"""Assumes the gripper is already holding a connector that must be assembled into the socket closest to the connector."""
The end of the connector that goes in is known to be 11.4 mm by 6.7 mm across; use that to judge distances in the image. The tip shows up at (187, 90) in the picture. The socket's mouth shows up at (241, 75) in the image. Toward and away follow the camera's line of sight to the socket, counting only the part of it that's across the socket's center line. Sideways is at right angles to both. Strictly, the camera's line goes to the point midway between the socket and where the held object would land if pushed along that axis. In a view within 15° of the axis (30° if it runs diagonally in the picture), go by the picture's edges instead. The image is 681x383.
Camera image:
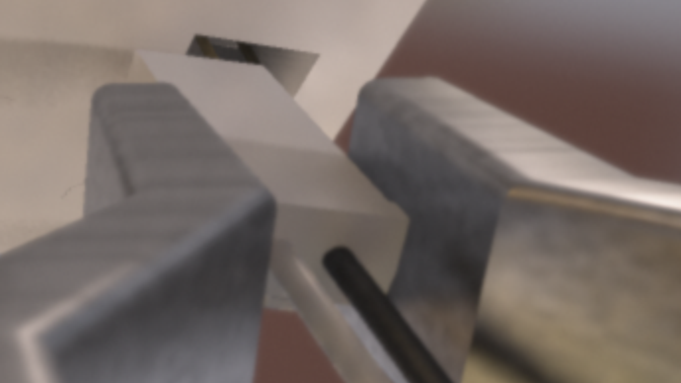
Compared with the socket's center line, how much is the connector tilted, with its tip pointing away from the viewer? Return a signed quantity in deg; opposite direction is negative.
11
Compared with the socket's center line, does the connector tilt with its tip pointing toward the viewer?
No
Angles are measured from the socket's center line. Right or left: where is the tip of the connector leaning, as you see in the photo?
left
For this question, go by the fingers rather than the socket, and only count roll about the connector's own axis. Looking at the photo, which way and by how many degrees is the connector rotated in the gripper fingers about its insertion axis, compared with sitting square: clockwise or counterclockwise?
clockwise, 9°
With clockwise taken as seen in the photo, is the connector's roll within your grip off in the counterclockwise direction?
No
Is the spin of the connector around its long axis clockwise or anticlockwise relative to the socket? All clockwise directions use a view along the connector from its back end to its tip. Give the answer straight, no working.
Anticlockwise
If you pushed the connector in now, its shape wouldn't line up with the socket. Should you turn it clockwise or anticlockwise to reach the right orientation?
Turn it clockwise.
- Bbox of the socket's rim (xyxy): [163, 33, 320, 115]
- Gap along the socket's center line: 0.10 cm
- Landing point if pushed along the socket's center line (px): (183, 83)
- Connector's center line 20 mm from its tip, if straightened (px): (265, 262)
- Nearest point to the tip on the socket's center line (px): (244, 83)
